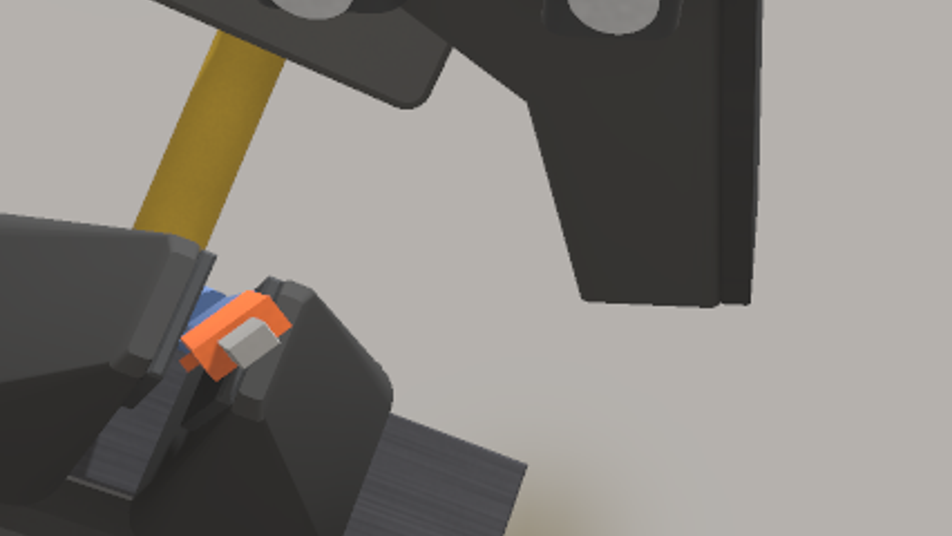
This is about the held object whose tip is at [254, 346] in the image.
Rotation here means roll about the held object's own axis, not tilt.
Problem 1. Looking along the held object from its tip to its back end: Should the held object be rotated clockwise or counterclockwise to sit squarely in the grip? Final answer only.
Counterclockwise
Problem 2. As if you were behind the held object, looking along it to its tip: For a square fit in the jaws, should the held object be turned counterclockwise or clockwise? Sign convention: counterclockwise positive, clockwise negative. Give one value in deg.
-30
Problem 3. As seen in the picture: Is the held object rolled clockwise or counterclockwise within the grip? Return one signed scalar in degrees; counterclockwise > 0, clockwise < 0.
-30
